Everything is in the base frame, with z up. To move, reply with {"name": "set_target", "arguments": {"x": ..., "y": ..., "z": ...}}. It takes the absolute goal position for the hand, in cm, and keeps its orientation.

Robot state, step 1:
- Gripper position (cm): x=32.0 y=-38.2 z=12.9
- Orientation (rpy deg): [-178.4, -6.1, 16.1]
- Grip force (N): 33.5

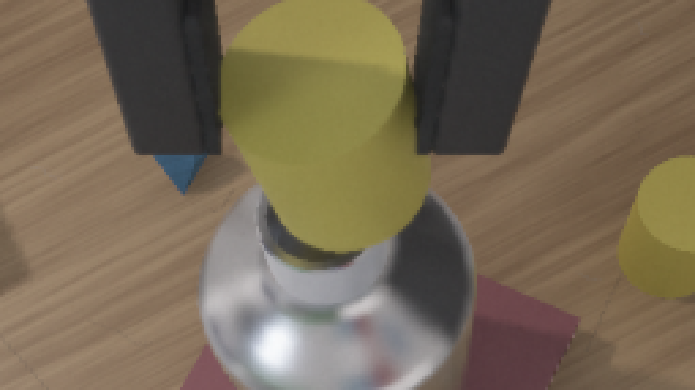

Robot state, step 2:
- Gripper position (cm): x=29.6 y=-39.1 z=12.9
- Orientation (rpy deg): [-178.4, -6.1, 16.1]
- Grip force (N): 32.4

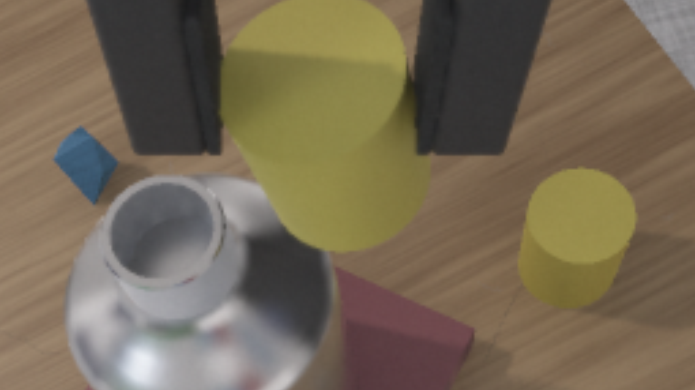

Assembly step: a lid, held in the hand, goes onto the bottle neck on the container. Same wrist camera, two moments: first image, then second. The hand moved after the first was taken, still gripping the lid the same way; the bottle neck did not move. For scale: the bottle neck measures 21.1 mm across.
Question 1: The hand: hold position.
{"name": "set_target", "arguments": {"x": 29.6, "y": -39.1, "z": 12.9}}

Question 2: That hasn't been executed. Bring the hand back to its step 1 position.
{"name": "set_target", "arguments": {"x": 32.0, "y": -38.2, "z": 12.9}}
